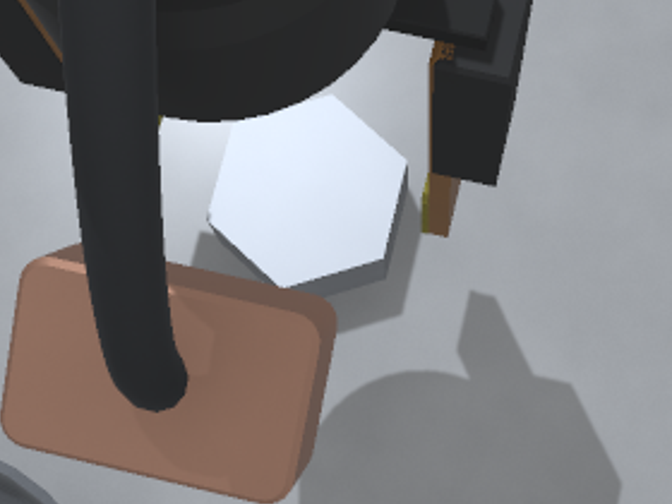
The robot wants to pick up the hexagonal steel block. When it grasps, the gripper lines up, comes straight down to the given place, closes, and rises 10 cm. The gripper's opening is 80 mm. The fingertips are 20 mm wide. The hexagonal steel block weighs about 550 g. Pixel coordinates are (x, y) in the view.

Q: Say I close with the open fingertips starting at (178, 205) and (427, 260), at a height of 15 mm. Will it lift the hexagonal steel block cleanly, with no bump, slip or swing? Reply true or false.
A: true
